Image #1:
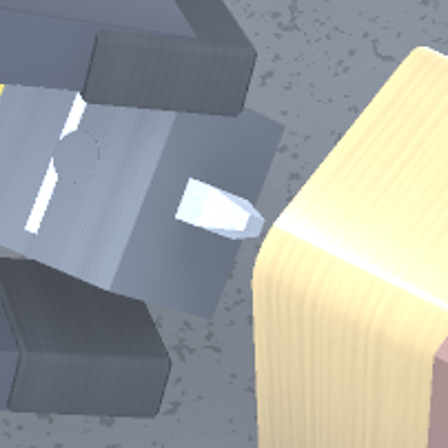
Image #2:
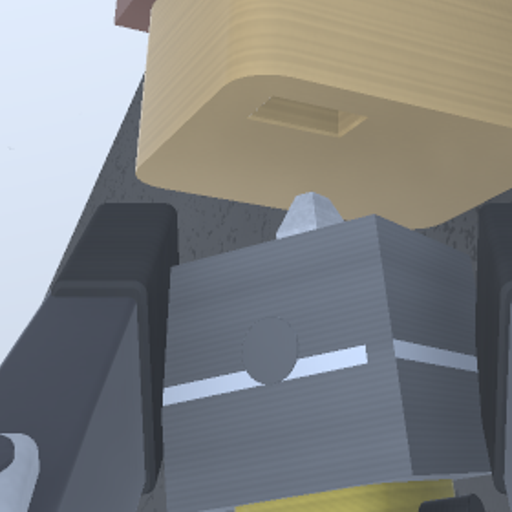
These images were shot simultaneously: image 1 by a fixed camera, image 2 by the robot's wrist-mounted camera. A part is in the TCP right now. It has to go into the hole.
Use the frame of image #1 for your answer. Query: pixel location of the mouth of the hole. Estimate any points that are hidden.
(295, 262)
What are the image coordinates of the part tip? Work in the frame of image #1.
(254, 225)
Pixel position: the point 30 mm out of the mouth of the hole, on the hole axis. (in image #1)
(88, 158)
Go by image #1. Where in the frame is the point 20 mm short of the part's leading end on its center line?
(121, 173)
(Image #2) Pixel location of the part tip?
(312, 197)
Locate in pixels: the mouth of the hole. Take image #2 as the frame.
(307, 117)
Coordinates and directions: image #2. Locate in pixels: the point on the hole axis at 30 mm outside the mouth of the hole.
(303, 382)
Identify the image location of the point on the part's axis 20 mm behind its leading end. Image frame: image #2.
(333, 372)
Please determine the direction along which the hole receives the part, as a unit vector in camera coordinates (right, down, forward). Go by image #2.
[0.00, -0.87, 0.49]
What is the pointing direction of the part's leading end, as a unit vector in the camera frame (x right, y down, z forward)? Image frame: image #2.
[-0.13, -0.89, 0.43]
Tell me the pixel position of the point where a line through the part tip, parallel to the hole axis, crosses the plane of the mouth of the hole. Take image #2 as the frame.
(313, 133)
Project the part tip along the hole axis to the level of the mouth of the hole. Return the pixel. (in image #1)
(311, 254)
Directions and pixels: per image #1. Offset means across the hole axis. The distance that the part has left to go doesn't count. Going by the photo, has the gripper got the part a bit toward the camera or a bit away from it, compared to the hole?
A bit away from the camera, 4.3 mm.
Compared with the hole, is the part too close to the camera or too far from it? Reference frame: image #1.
Too far
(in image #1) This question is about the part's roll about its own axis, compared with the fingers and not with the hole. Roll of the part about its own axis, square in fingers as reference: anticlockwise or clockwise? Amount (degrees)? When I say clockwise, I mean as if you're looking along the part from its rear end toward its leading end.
26 degrees anticlockwise
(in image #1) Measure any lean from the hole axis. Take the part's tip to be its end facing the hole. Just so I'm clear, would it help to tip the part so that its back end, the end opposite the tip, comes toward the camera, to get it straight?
Yes
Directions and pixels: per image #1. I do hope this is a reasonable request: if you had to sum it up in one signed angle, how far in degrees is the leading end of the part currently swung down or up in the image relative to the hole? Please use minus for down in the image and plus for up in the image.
+5°
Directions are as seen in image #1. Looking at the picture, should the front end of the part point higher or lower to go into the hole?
lower
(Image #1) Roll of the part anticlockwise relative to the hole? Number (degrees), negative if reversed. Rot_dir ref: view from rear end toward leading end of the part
-35
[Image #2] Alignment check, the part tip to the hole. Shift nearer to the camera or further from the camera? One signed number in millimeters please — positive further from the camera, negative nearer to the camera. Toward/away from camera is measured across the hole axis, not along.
-4.6
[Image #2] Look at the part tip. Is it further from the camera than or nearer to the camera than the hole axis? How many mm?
4.6 mm further
